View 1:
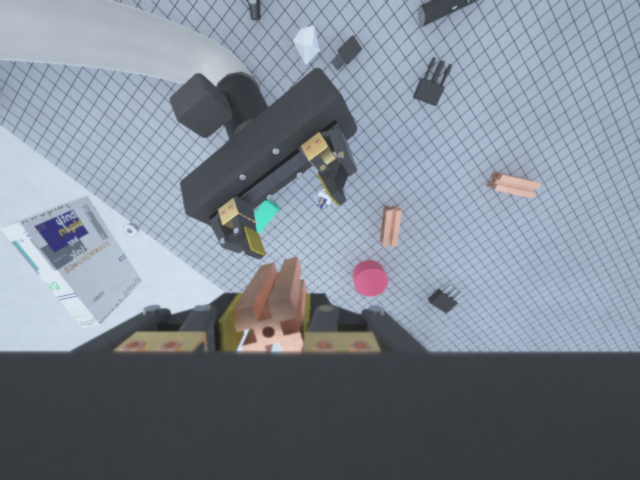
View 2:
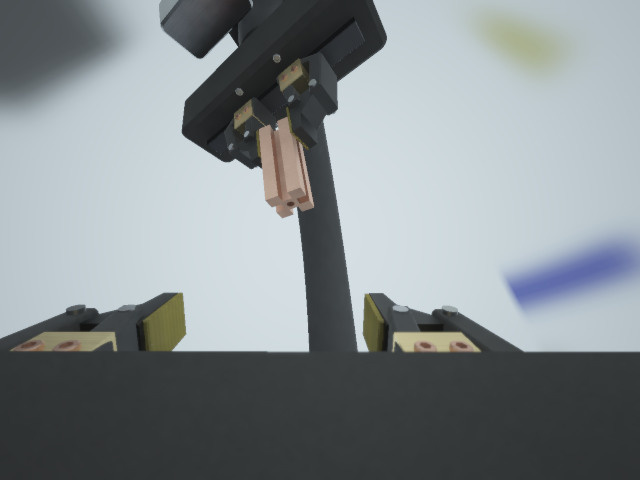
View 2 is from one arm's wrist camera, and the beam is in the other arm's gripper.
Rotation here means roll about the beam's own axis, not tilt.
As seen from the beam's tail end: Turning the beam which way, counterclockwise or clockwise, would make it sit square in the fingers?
Clockwise
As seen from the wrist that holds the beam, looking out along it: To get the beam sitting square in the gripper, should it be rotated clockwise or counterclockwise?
Clockwise
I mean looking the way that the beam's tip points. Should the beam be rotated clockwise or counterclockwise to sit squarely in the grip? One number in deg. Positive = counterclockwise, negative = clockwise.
-14.6
